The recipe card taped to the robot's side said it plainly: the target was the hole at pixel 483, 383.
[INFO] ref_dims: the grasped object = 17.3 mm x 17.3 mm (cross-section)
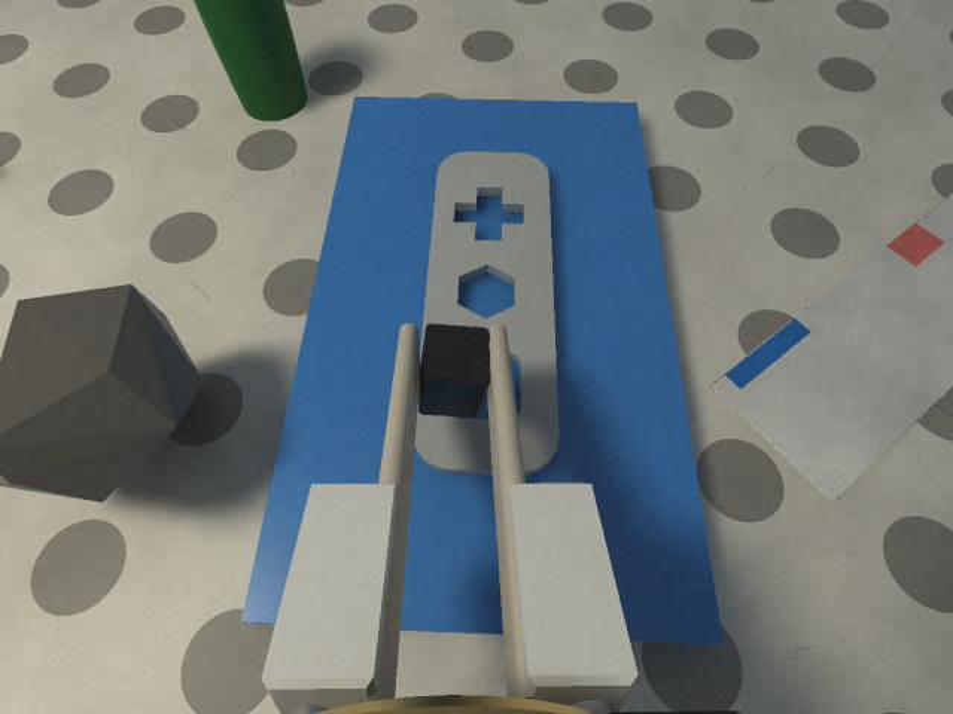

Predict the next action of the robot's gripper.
Swing the grasped object's tail end 9 deg left, pivoting on its leading end. Twist it 3 deg clockwise, as seen from its tail end. Move the grasped object 0.0112 m right and 0.0087 m to the far side. Then slide it straight in.
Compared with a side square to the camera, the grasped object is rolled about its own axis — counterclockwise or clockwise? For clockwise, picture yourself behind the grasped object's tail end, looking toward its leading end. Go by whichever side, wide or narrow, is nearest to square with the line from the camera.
Counterclockwise
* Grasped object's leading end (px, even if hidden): (448, 390)
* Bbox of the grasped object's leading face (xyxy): [420, 365, 474, 416]
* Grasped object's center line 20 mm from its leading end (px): (456, 357)
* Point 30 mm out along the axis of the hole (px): (485, 337)
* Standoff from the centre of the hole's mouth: 0.0143 m
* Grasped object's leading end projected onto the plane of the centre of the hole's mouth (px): (449, 409)
